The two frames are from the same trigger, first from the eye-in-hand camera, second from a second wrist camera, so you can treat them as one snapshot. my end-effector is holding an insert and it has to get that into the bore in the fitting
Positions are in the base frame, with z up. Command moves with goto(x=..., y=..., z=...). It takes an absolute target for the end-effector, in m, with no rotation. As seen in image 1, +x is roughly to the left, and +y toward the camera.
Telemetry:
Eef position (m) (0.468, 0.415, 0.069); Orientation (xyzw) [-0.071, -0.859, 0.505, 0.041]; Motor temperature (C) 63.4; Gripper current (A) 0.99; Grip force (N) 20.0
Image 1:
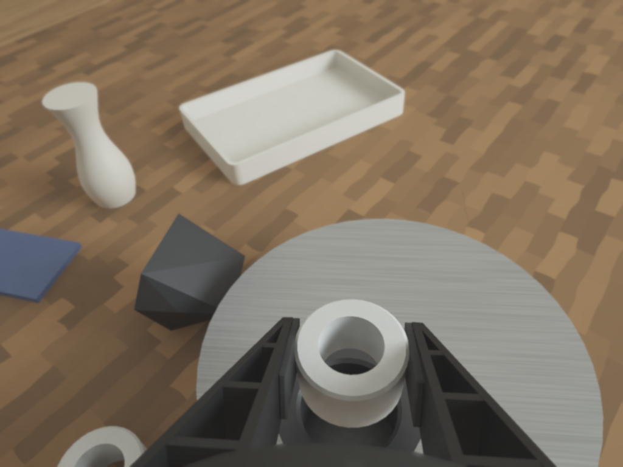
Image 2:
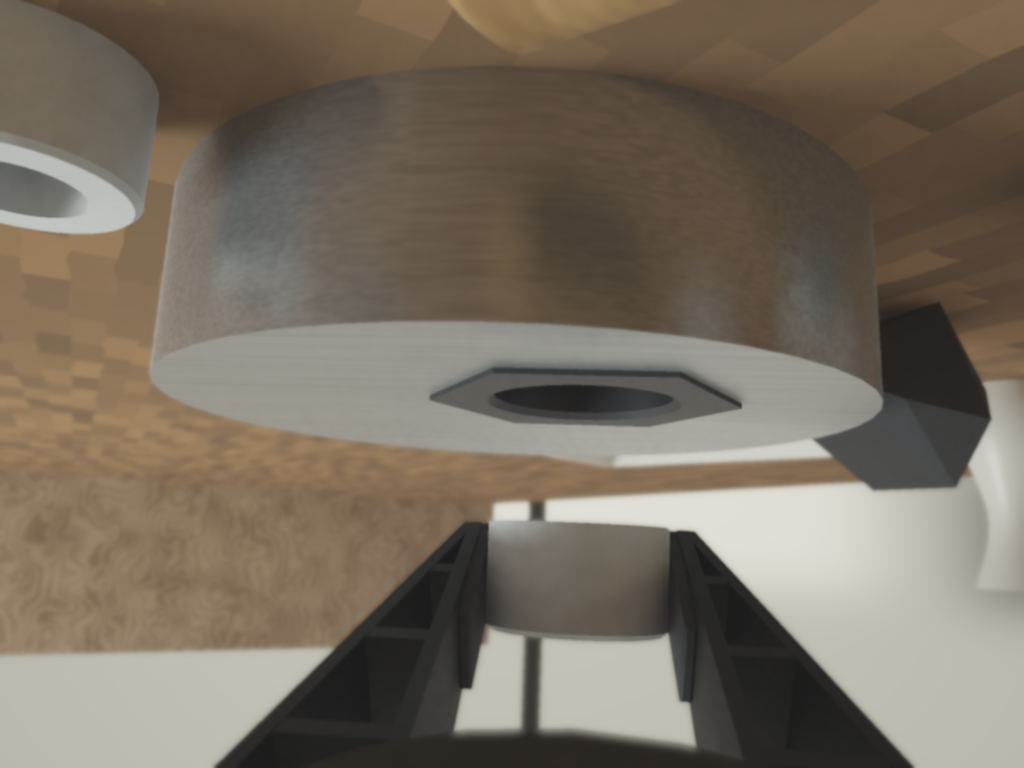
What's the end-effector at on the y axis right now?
0.415
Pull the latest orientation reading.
[-0.071, -0.859, 0.505, 0.041]
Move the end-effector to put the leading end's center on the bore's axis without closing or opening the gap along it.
goto(x=0.468, y=0.415, z=0.069)
